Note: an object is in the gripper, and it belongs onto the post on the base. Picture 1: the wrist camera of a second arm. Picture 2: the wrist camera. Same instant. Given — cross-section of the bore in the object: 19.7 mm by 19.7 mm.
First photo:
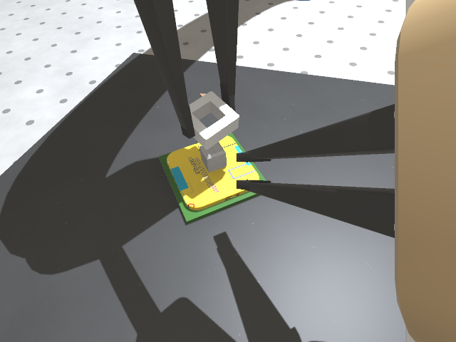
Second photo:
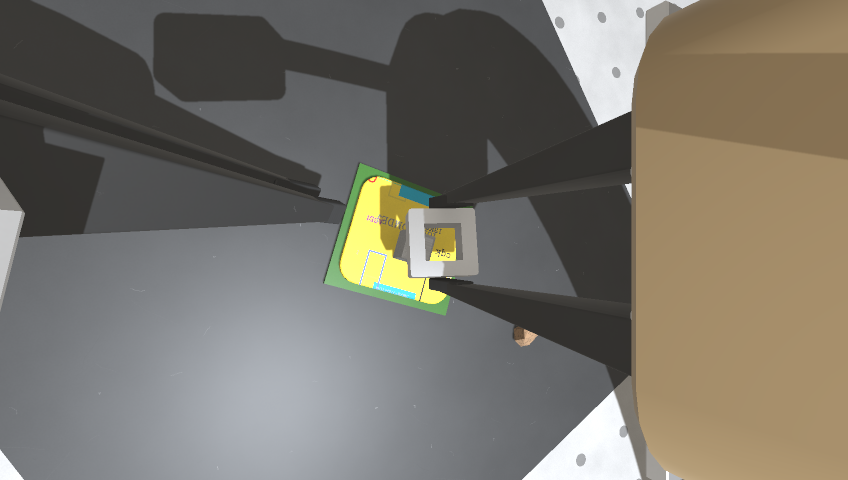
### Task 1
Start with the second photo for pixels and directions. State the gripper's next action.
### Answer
Swing the object's back end 7° down in the image and 13° away from the camera, pivoting on its leading end. Turn it 17° clockwise, as seen from its back end. Then slide it straight on.
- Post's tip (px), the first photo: (212, 148)
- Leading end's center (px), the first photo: (209, 125)
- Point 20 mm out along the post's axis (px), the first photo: (210, 131)
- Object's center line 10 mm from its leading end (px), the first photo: (209, 118)
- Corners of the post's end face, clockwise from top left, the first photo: (201, 145), (216, 140), (222, 150), (207, 156)
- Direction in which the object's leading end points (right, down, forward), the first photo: [-0.03, 0.48, 0.88]
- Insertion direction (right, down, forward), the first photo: [0.06, 0.68, 0.74]
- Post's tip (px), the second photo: (420, 247)
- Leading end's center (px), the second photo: (438, 245)
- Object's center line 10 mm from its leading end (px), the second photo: (441, 243)
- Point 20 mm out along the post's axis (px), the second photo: (433, 245)
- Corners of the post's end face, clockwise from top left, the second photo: (412, 232), (433, 239), (427, 261), (406, 255)
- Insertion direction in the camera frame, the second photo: [-0.37, 0.05, 0.93]
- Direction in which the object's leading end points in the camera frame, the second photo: [-0.14, 0.14, 0.98]
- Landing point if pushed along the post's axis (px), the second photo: (420, 247)
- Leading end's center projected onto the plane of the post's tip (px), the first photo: (212, 148)

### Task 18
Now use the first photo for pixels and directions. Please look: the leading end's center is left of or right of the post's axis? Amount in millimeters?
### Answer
Left, 0.1 mm
